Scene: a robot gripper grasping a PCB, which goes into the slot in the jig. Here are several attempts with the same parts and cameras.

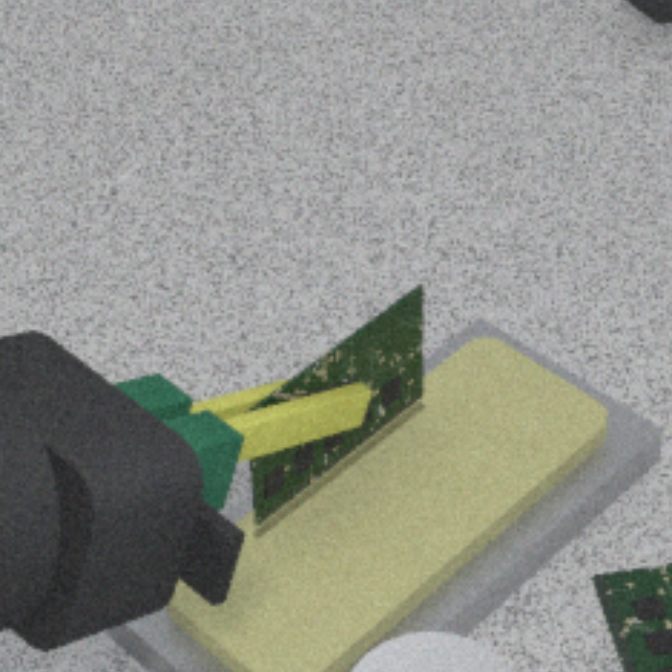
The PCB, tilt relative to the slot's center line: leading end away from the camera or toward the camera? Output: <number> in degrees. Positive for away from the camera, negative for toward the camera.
0

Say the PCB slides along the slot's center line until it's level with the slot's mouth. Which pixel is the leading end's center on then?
(342, 467)

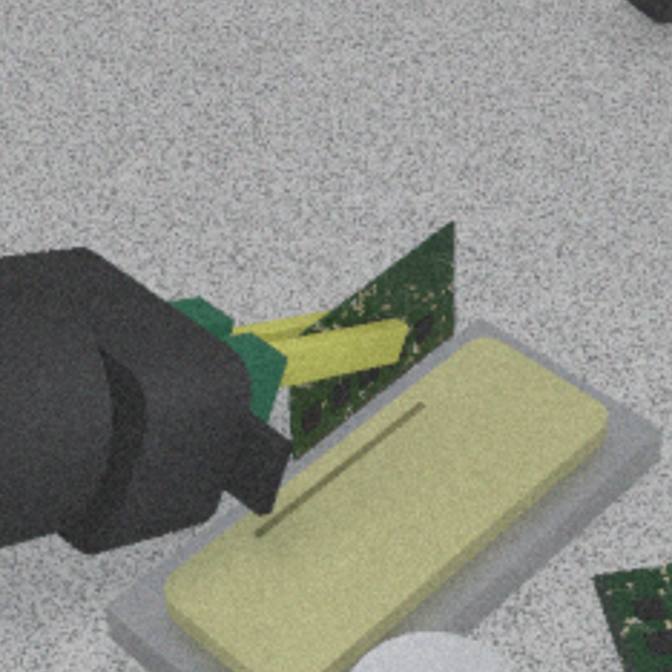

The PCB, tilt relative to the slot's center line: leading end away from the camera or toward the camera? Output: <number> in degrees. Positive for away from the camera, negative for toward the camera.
0

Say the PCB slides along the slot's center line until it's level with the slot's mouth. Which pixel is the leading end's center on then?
(377, 440)

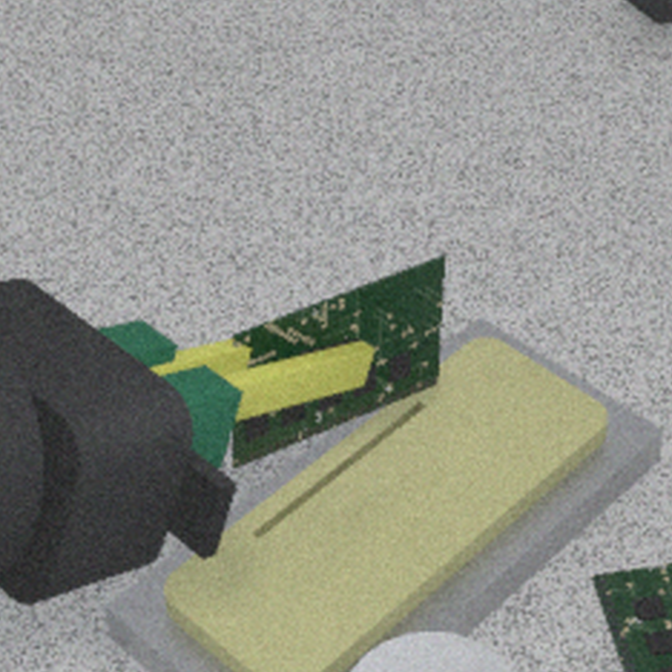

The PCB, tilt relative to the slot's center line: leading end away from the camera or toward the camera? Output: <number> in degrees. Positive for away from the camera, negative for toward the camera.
-7

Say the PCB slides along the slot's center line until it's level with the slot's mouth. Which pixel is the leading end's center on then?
(340, 491)

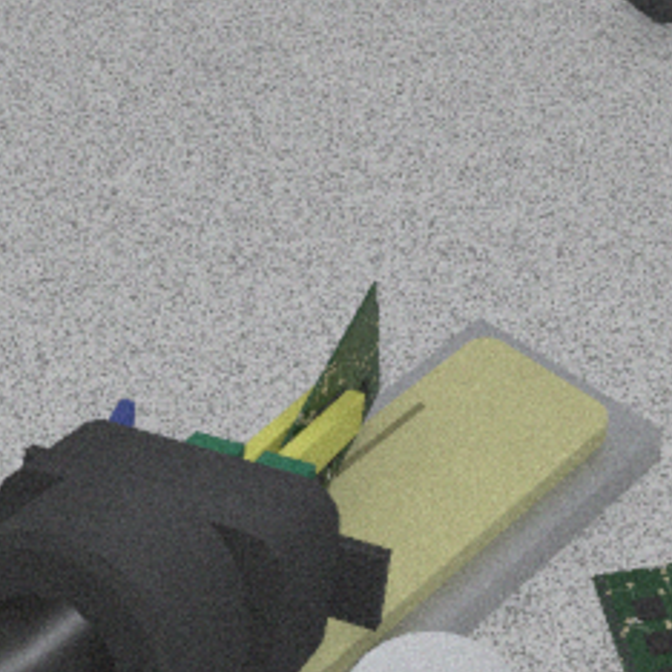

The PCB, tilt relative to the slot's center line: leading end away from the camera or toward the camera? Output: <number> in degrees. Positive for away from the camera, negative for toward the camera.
0

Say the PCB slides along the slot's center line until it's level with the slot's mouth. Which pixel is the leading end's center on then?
(336, 473)

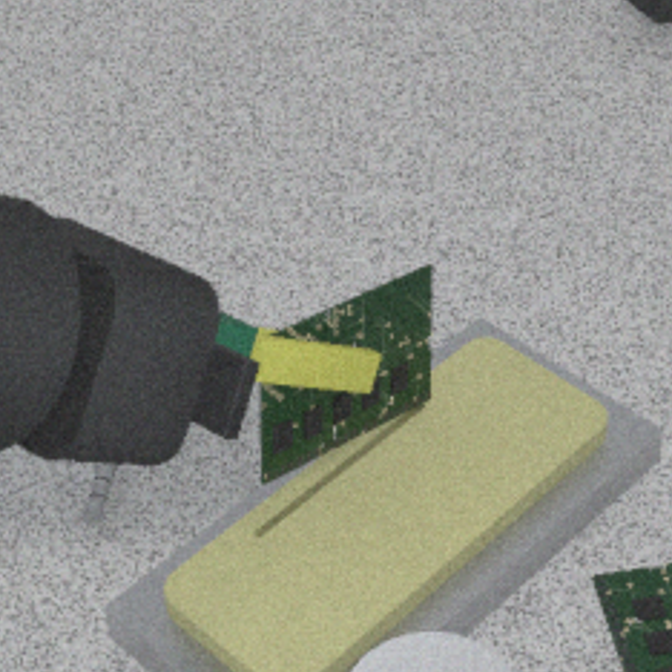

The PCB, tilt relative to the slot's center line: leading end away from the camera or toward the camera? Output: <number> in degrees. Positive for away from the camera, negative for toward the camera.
-17

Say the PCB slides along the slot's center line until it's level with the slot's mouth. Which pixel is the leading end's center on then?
(350, 464)

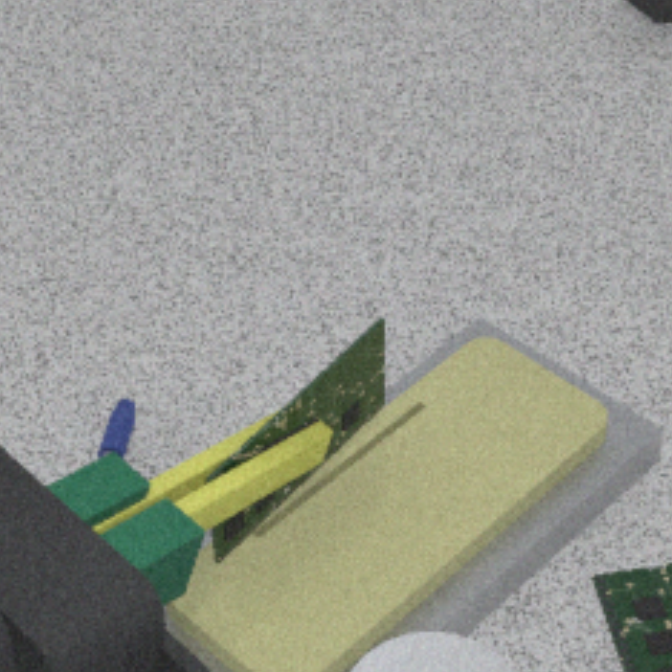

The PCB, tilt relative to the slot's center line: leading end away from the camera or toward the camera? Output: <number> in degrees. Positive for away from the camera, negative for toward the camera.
12

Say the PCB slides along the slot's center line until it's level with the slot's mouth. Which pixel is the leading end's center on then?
(303, 498)

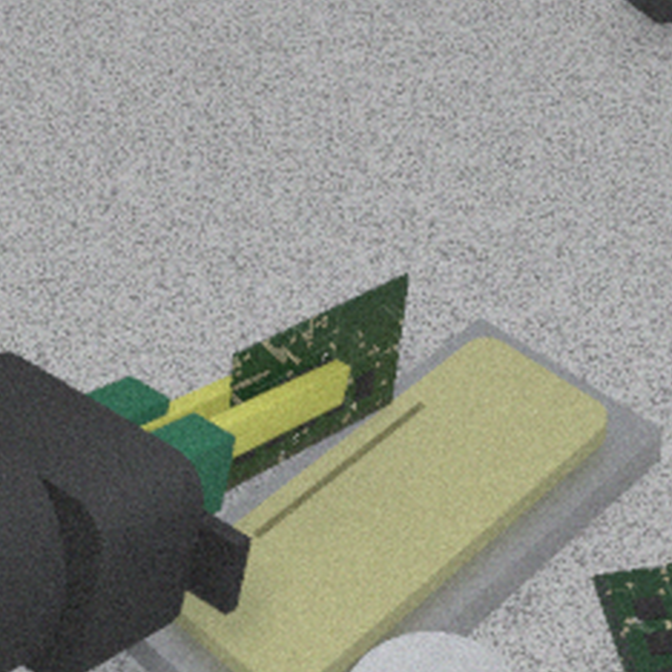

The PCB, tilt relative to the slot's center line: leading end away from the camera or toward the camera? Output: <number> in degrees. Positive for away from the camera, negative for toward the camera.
-11

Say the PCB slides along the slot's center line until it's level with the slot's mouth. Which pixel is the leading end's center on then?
(311, 490)

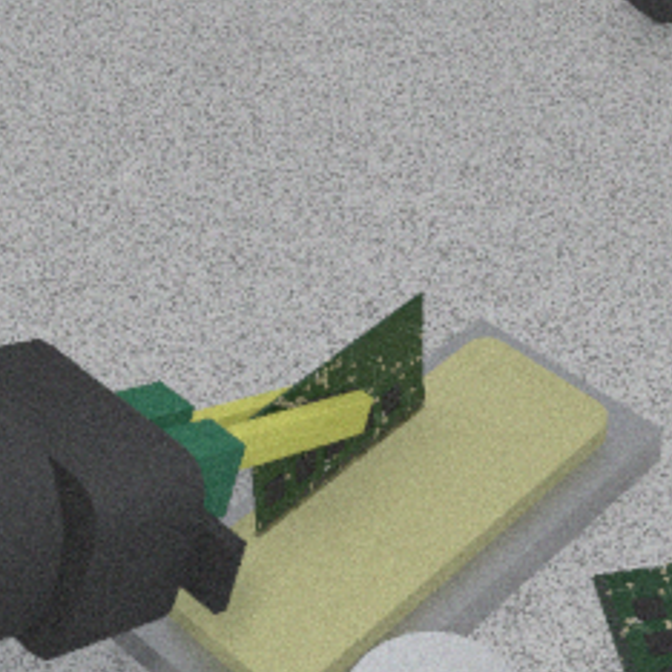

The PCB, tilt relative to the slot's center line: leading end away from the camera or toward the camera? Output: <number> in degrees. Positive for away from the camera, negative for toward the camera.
0

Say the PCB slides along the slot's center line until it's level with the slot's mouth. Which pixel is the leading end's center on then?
(343, 467)
